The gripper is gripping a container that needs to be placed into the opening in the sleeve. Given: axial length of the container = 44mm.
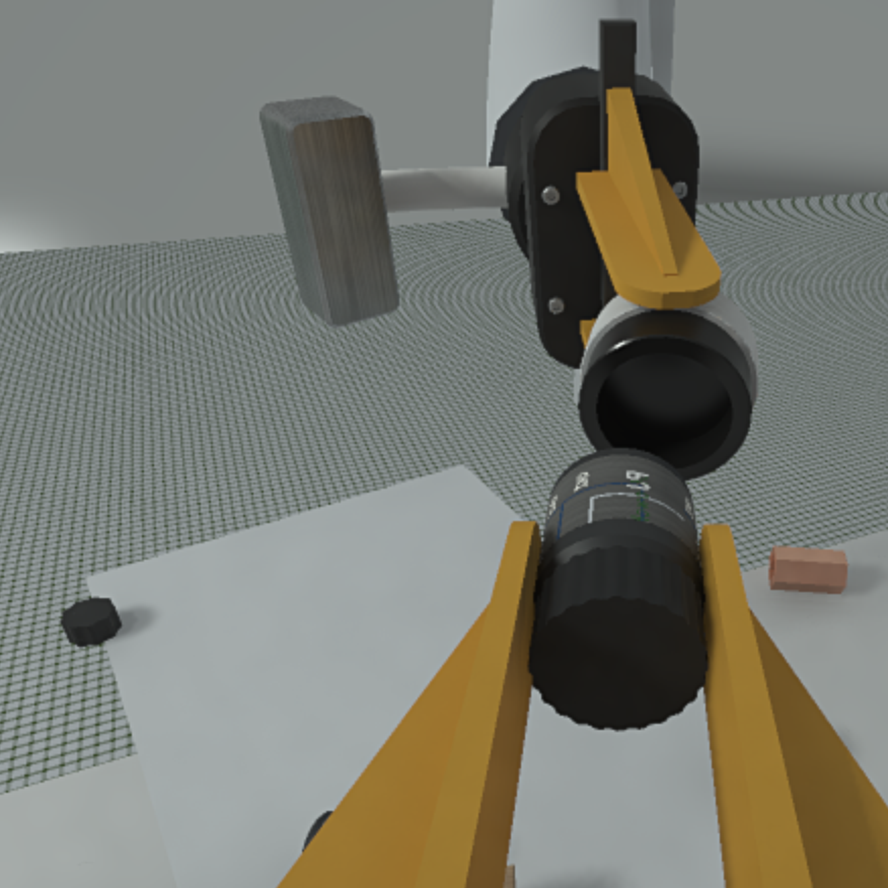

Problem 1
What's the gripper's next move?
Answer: Tilt the container's back end 6 degrees to the left and 8 degrees further from the camera, pivoting on its leading end. Move the container 0.5 cm to the right and 0.4 cm nearer to the camera. Then slide it straight in.
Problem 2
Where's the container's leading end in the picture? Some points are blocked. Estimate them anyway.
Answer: [620, 506]
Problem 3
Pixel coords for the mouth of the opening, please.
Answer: [663, 414]
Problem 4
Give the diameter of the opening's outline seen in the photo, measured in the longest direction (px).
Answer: 137
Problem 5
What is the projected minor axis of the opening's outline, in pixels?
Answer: 115
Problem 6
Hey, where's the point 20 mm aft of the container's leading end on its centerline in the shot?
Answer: [619, 569]
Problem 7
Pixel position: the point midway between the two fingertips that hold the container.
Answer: [620, 554]
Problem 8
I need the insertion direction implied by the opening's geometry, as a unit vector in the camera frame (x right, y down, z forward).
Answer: [0.11, -0.62, 0.78]
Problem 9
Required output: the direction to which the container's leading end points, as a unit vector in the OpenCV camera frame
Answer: [0.00, -0.52, 0.86]
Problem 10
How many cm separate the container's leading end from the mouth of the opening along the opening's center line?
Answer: 2.8 cm
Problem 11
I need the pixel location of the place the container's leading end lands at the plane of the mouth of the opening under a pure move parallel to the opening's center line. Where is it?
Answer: [636, 426]
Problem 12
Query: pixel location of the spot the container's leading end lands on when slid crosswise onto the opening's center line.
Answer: [651, 493]
